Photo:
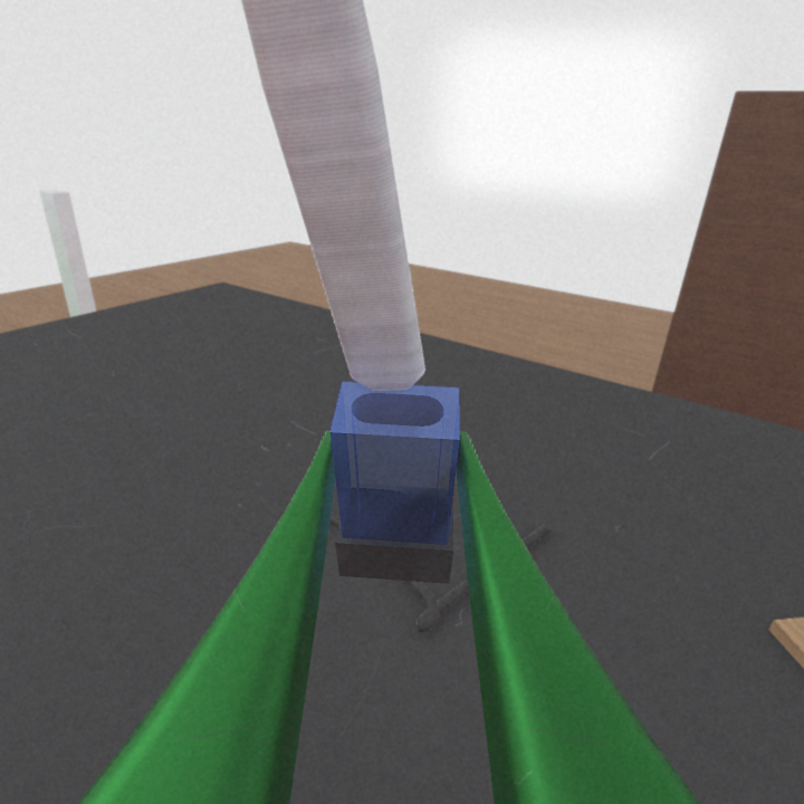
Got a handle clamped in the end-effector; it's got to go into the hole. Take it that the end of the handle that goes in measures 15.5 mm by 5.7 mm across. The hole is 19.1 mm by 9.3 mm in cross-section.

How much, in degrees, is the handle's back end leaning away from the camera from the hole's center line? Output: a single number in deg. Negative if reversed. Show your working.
If it were straight, the handle would be seen about 50° from end-on
It's seen about 44° from end-on
Its back end leans 50 - 44 = 6° toward the camera, so its leading end points away from the camera
Answer: -6
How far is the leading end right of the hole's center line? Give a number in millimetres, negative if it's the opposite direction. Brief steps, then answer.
Leading end at [390, 384], hole at [397, 409]
Gap along the axis ≈ 2.1 mm
Pushed straight in, it lands at [390, 391]
Its miss has a component of 6.8 px left
Scale that way ≈ 4.8 px/mm
Offset = 6.8 / 4.8 = 1.4 mm
Answer: -1.4
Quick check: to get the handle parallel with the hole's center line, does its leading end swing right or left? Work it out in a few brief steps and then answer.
Leading end at [390, 384]
50 mm back along its center line: [334, 141]
If it were straight, that would be at [388, 123]
The difference has a component of 53.1 px left
At about 6.99 px/mm, that's 53.1 / 6.99 = 7.6 mm
Its back end leans asin(7.6 / 50) = 9° that way, so its leading end points right
Answer: left
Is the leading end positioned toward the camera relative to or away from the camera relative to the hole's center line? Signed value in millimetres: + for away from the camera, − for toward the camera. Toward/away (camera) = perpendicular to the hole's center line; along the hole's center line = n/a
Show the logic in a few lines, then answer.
Leading end at [390, 384], hole at [397, 409]
Gap along the axis ≈ 2.1 mm
Pushed straight in, it lands at [390, 391]
Its miss has a component of 17.3 px away from the camera
Scale that way ≈ 3.21 px/mm
Offset = 17.3 / 3.21 = 5.4 mm
Answer: 5.4
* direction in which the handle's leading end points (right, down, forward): [0.14, 0.65, 0.74]
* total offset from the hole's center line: 5.6 mm
